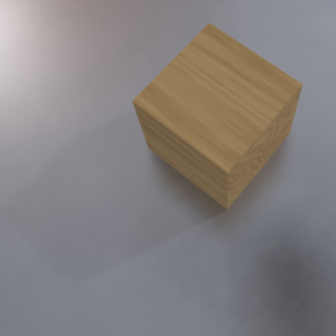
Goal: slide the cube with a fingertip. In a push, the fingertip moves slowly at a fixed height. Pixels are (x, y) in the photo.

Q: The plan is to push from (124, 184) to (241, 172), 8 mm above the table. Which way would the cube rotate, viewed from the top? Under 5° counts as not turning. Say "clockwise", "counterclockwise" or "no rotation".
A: counterclockwise
